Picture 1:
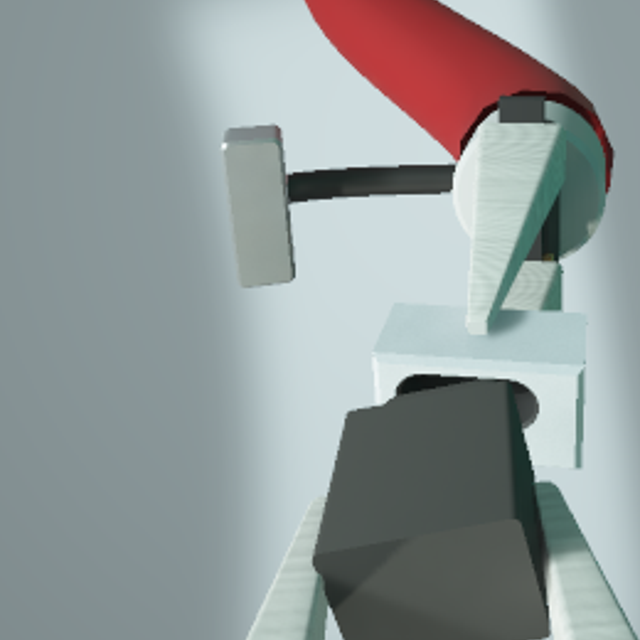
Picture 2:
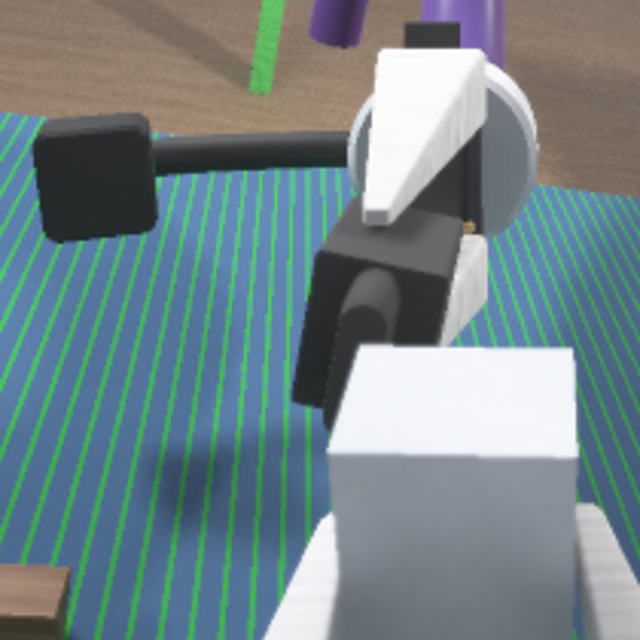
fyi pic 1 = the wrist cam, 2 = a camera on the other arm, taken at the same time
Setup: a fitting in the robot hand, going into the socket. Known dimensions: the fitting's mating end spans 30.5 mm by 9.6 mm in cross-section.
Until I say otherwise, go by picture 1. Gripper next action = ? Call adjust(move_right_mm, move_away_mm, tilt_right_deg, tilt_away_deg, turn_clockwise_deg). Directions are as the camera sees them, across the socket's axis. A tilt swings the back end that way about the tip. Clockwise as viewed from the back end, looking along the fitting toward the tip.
adjust(4.6, 18.6, -8, 2, 12)

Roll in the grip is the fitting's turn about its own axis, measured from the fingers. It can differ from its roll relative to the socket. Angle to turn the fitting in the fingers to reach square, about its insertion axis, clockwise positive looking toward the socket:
+12°

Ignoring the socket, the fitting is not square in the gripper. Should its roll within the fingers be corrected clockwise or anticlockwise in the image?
Clockwise

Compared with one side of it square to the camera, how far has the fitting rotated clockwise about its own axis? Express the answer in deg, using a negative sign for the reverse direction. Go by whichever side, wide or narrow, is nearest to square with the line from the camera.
-16

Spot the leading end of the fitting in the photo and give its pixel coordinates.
[445, 403]

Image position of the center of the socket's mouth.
[466, 402]

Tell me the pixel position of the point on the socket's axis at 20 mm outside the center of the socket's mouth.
[452, 458]

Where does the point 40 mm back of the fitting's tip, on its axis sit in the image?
[436, 557]

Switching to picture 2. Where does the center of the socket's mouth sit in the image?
[446, 469]

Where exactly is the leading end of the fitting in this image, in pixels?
[354, 373]

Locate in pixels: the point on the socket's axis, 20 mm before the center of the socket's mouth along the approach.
[457, 392]

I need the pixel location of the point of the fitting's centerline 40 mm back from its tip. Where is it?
[389, 289]

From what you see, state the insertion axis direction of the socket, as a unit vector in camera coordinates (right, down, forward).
[-0.04, 0.36, -0.93]

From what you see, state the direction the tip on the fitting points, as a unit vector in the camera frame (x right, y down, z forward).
[-0.04, 0.23, -0.97]

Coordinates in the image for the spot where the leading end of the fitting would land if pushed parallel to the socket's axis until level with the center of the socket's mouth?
[326, 466]

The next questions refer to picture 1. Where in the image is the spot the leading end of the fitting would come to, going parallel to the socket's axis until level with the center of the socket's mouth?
[463, 337]

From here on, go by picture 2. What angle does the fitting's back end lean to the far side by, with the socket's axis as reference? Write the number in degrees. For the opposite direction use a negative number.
8
